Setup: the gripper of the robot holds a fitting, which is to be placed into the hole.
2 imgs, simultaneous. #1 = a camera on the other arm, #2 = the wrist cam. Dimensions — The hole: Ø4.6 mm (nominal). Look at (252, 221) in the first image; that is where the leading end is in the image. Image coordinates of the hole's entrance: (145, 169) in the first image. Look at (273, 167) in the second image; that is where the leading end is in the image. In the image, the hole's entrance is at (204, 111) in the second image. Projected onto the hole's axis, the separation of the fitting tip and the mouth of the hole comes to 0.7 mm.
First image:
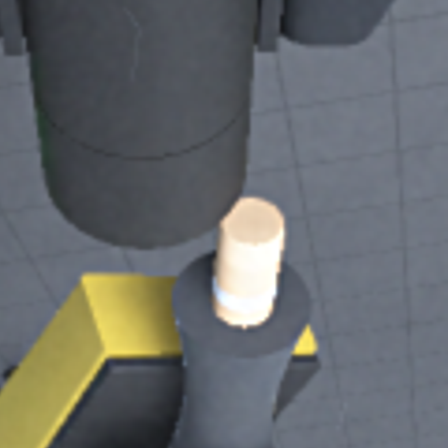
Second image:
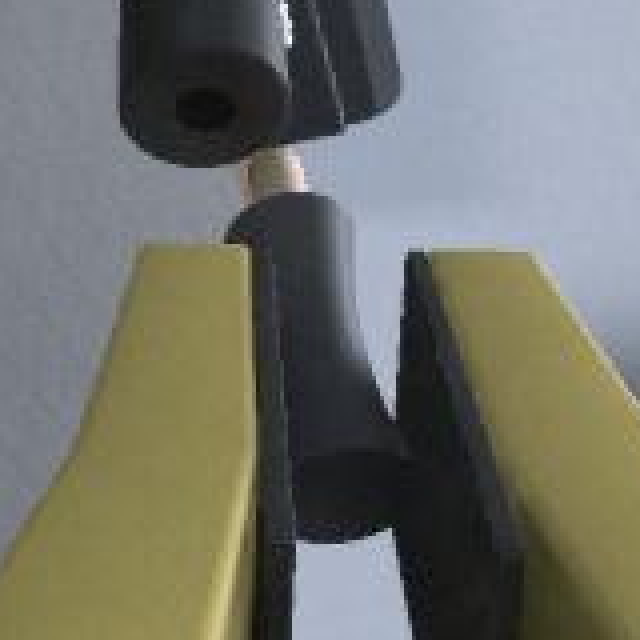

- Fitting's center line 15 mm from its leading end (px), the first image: (233, 364)
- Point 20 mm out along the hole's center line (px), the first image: (150, 340)
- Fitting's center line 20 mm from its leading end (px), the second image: (317, 368)
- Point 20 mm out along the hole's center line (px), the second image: (214, 326)
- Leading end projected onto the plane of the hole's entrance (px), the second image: (272, 161)
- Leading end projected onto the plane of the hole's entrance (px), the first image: (252, 215)
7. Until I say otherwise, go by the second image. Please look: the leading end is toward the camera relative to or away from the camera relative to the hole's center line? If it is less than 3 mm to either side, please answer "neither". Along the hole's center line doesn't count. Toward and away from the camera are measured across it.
Away
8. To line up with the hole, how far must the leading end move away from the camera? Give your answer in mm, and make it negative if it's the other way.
-6.0
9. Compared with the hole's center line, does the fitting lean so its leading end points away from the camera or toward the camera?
Away
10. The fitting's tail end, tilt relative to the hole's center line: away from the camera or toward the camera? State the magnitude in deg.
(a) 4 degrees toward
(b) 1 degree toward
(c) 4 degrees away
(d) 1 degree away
a
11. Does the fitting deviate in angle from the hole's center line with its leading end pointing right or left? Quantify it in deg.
Left, 5 degrees
